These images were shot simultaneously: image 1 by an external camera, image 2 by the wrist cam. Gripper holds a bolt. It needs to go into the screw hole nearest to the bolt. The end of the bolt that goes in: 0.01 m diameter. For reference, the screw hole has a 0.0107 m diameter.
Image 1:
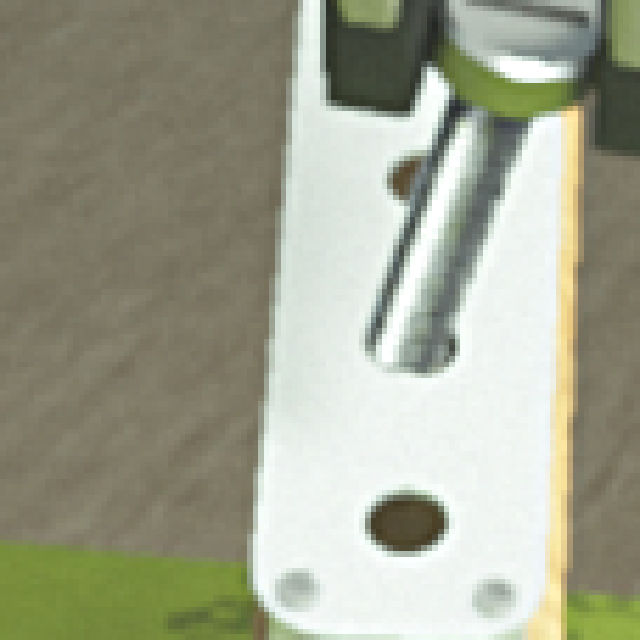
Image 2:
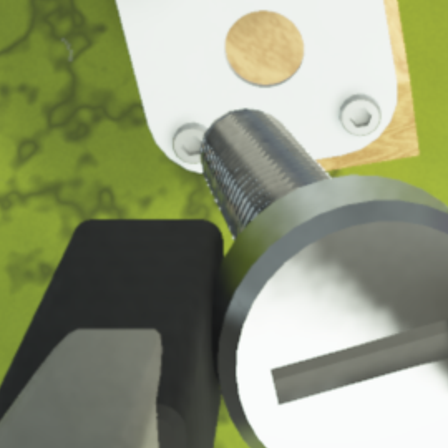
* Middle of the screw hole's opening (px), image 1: (406,521)
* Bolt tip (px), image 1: (402,347)
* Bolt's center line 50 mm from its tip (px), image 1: (517,34)
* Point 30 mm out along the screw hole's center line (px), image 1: (404,370)
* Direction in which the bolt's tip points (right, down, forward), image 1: [-0.15, 0.65, 0.75]
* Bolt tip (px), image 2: (245,153)
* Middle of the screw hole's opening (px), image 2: (264,49)
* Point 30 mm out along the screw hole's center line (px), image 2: (249,129)
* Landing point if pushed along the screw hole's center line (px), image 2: (264,54)
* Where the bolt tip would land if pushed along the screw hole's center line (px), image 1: (404,525)
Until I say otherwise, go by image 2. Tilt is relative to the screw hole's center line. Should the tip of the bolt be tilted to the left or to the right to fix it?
The tip should be tilted to the right.
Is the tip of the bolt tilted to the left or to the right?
The tip is tilted to the left.
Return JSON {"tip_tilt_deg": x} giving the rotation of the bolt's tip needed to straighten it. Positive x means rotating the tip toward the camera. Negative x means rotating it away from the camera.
{"tip_tilt_deg": 11}
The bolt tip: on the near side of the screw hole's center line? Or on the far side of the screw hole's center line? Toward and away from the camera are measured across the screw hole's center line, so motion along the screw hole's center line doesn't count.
Far side
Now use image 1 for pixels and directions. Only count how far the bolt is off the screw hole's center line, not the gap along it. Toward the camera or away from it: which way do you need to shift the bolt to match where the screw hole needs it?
Away
